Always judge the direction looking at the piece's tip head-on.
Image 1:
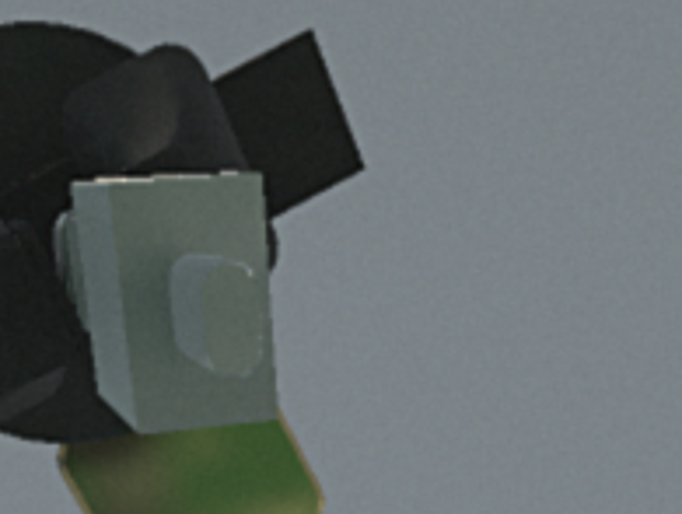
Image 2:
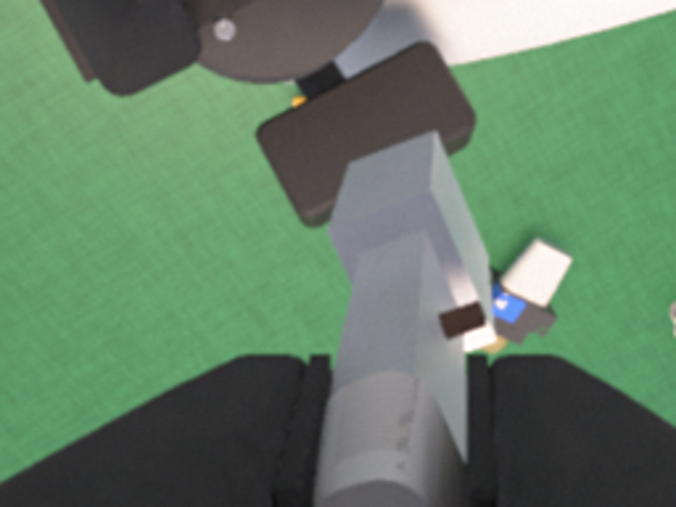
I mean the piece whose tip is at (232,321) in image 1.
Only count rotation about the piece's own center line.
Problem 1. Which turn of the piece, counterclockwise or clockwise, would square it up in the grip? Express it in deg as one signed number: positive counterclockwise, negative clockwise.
21.6
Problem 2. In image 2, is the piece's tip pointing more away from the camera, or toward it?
Away
